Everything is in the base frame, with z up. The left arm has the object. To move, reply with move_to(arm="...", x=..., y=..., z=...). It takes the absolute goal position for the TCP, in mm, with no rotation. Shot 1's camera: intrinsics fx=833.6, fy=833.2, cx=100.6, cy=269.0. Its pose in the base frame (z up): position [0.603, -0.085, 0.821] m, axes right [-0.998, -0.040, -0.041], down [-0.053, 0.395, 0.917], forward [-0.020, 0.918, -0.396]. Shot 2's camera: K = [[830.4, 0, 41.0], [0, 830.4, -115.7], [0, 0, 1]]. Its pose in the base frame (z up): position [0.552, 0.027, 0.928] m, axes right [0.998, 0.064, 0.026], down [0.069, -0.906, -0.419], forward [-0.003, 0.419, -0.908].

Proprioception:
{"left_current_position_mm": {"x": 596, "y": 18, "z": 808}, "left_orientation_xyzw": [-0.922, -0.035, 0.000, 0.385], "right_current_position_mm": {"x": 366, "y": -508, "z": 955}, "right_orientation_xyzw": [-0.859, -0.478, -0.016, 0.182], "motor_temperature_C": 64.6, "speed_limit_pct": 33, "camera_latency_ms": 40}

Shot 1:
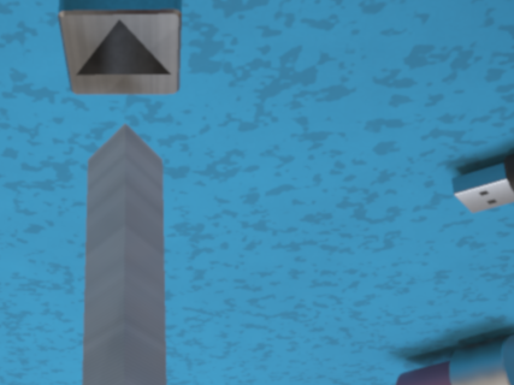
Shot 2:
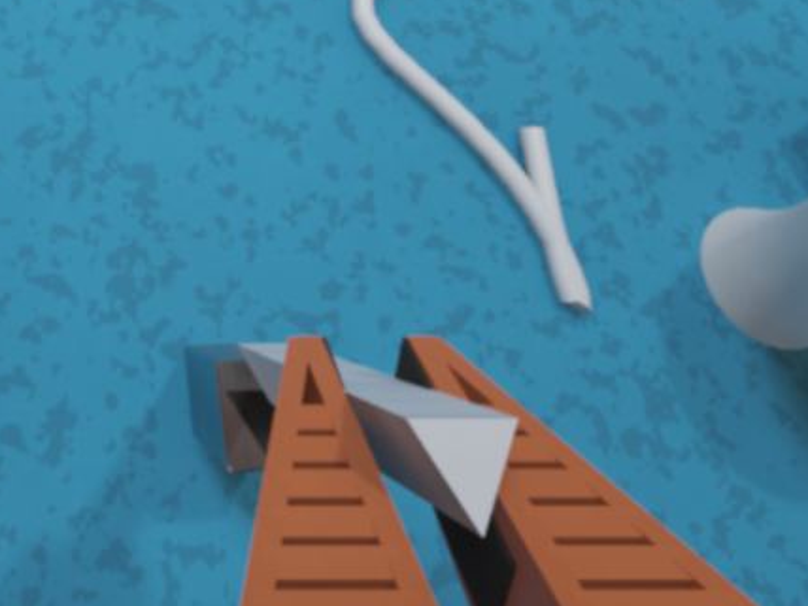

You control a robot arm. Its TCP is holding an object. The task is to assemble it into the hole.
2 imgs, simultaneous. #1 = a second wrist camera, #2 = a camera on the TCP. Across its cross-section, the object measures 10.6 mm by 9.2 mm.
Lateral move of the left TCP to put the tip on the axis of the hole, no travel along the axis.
move_to(arm="left", x=597, y=9, z=808)
